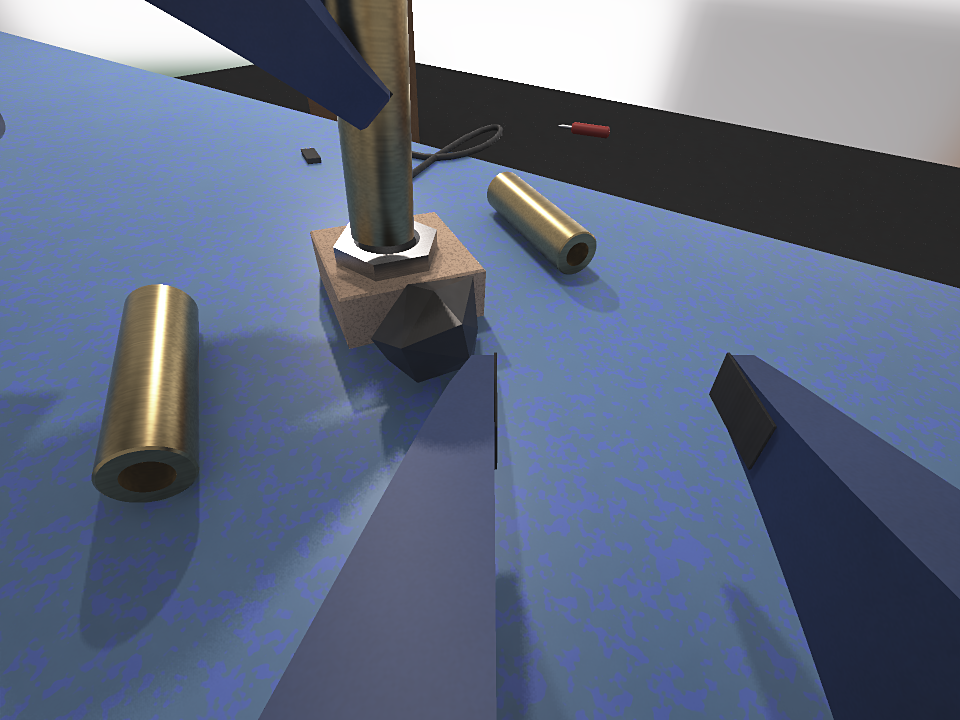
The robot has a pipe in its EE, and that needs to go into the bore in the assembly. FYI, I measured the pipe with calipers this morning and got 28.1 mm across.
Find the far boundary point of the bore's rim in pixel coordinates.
x=385, y=224
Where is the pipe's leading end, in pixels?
x=383, y=233
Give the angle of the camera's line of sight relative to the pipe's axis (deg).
68°
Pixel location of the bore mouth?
x=387, y=237
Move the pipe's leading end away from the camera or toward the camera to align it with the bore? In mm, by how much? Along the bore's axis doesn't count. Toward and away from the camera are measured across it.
away, 16 mm
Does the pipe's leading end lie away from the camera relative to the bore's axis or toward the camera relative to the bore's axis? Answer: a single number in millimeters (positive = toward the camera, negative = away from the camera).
+16
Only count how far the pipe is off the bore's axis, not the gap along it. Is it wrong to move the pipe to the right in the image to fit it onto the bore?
No
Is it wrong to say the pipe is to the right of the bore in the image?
Yes
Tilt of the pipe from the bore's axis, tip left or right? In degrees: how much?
left, 2°
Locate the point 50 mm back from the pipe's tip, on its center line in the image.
x=373, y=108
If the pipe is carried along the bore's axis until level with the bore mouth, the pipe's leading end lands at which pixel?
x=385, y=254
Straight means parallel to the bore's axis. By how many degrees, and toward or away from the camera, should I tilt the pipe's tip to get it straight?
5 degrees, away from the camera.
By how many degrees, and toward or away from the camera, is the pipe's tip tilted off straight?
5 degrees, toward the camera.
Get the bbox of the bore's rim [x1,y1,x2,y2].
[357, 224, 415, 252]
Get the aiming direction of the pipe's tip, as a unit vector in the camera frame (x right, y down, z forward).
[-0.08, 0.78, 0.62]
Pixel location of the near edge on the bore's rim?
x=388, y=252
